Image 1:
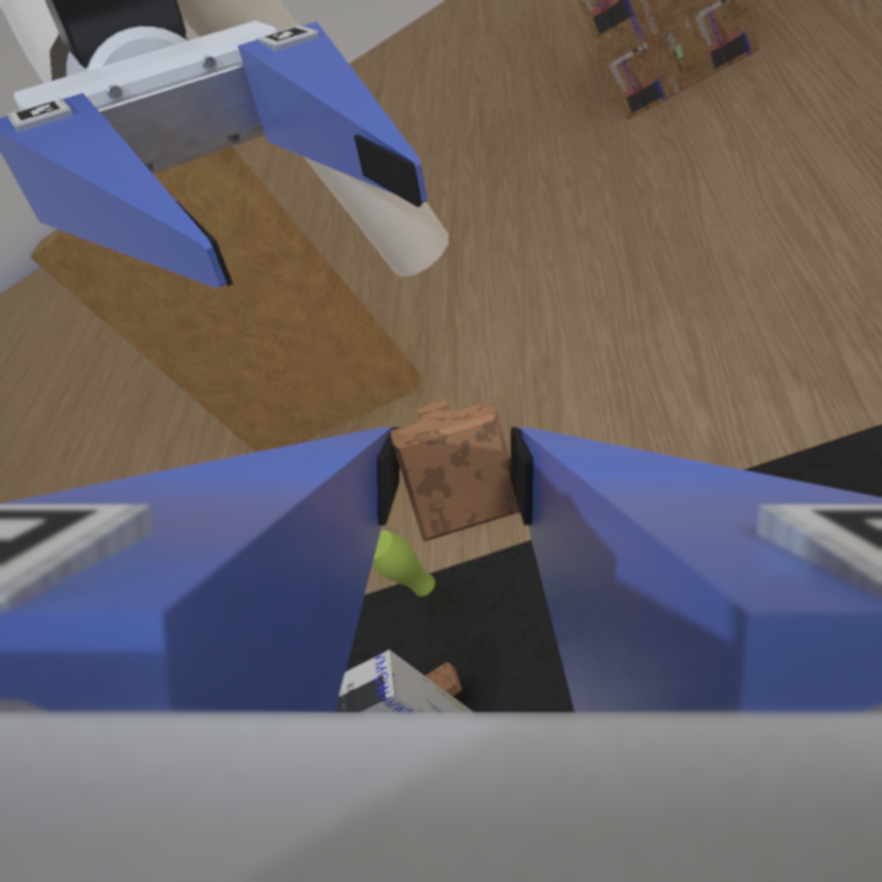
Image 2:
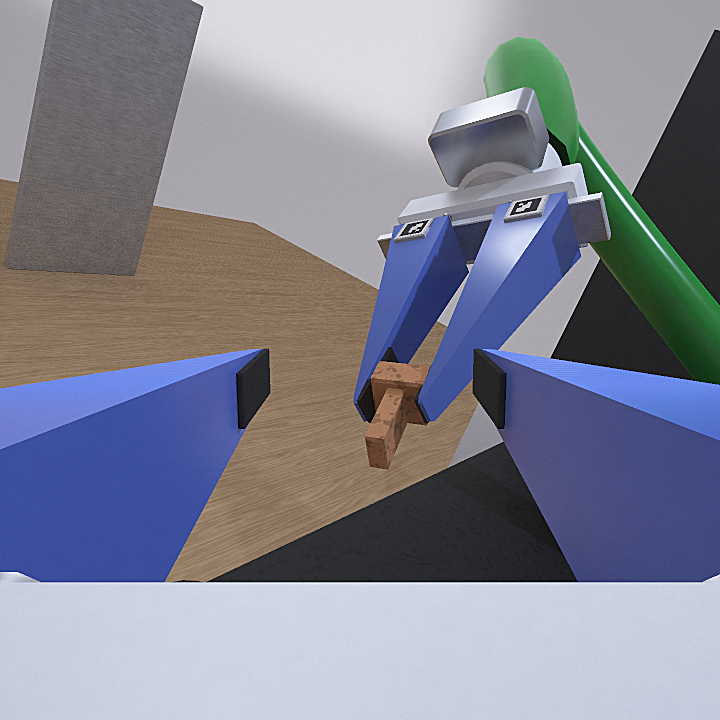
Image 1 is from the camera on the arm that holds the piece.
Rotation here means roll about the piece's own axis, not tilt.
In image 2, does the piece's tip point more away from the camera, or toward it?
Toward
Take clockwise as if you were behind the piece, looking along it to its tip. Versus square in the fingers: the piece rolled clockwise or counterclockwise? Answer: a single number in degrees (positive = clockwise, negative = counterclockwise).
-15
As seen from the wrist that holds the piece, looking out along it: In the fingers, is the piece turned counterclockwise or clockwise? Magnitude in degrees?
Counterclockwise, 15°
